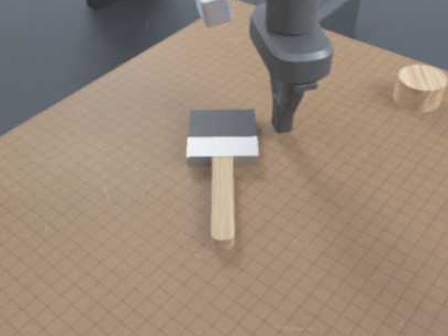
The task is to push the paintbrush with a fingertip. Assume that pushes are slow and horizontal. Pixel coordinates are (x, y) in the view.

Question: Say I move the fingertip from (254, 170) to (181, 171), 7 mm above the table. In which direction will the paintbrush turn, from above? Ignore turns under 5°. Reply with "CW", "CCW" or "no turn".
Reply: CW
